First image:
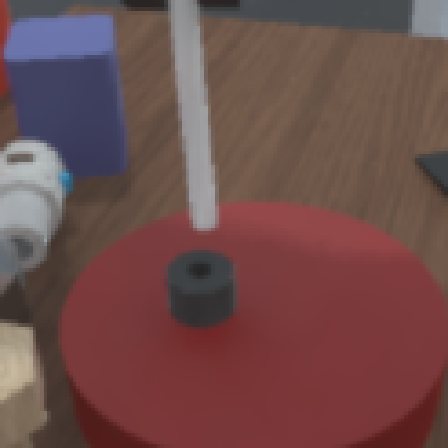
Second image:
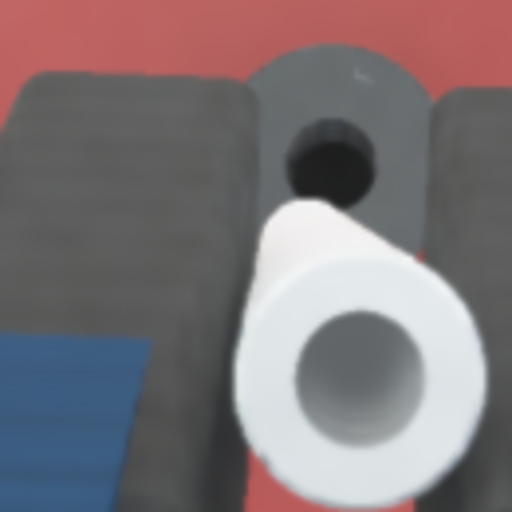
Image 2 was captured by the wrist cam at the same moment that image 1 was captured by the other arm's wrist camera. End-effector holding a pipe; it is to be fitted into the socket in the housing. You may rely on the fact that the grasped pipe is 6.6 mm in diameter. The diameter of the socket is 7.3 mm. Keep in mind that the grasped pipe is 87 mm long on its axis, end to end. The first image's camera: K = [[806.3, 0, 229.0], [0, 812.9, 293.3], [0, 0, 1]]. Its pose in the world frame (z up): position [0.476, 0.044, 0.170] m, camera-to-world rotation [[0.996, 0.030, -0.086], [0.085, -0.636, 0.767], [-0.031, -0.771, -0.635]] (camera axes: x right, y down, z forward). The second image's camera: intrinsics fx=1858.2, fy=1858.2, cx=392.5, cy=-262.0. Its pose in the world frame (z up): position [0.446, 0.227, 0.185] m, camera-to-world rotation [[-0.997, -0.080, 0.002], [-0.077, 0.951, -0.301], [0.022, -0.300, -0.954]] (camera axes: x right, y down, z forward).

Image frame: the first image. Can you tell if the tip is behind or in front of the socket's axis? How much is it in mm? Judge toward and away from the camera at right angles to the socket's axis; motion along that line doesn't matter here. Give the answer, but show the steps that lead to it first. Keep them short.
Tip at x=205, y=223, socket at x=200, y=269
Gap along the axis ≈ 10.4 mm
Pushed straight in, it lands at x=206, y=255
Its miss has a component of 14.5 px away from the viewer
Scale that way ≈ 2.22 px/mm
Offset = 14.5 / 2.22 = 6.5 mm
Final answer: 6.5 mm behind
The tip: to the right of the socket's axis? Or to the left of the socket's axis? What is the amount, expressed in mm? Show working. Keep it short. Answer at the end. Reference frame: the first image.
Tip at x=205, y=223, socket at x=200, y=269
Gap along the axis ≈ 10.4 mm
Pushed straight in, it lands at x=206, y=255
Its miss has a component of 7.6 px to the right
Scale that way ≈ 3.65 px/mm
Offset = 7.6 / 3.65 = 2.1 mm
Final answer: 2.1 mm right
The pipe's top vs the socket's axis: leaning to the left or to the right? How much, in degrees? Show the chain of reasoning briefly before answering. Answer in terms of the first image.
Tip at x=205, y=223
50 mm back along its center line: x=186, y=36
If it were straight, that would be at x=194, y=42
The difference has a component of 7.4 px to the left
At about 4.32 px/mm, that's 7.4 / 4.32 = 1.7 mm
Its top leans asin(1.7 / 50) = 2° that way, so its tip points to the right
Final answer: 2° left
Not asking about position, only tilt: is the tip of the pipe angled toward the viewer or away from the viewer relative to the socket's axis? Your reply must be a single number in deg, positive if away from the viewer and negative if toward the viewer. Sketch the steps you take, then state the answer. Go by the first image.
Tip at x=205, y=223
50 mm back along its center line: x=186, y=36
If it were straight, that would be at x=194, y=42
The difference has a component of 6.7 px away from the viewer
At about 1.71 px/mm, that's 6.7 / 1.71 = 3.9 mm
Its top leans asin(3.9 / 50) = 4° that way, so its tip points toward the viewer
Final answer: -4
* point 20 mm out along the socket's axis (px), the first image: x=196, y=207
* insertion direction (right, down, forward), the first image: [0.03, 0.77, 0.64]
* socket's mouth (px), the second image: x=331, y=164
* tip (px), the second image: x=306, y=247
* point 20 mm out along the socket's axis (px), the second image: x=328, y=141
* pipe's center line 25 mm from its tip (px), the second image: x=313, y=264
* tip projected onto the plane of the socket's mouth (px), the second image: x=309, y=252
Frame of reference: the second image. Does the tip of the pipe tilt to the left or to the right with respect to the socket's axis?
left
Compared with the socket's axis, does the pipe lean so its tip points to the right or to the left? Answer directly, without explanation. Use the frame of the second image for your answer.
left
